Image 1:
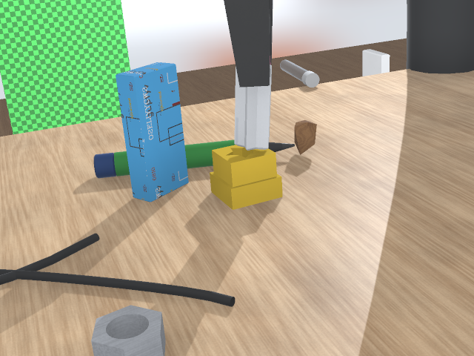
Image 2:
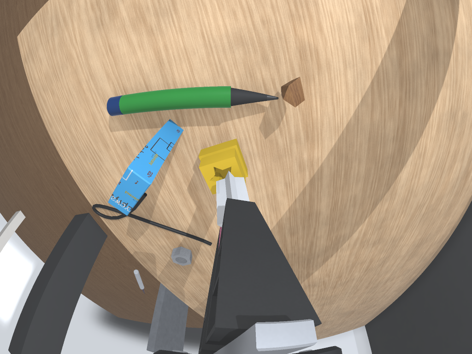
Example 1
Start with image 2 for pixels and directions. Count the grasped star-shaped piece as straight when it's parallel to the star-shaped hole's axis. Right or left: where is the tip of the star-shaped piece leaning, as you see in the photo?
left
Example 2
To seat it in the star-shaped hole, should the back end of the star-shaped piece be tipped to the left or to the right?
left
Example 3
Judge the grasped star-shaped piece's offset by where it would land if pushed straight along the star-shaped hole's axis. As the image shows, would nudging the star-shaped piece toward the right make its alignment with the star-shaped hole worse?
Yes
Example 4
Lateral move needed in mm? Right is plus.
-6.0 mm
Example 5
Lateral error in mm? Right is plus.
6.0 mm
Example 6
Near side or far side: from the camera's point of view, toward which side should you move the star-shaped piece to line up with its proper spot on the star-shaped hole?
Near side
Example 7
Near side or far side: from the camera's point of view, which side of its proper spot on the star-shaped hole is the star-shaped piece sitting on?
Far side
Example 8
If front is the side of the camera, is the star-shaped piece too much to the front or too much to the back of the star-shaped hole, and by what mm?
Too much to the back, 2.2 mm.
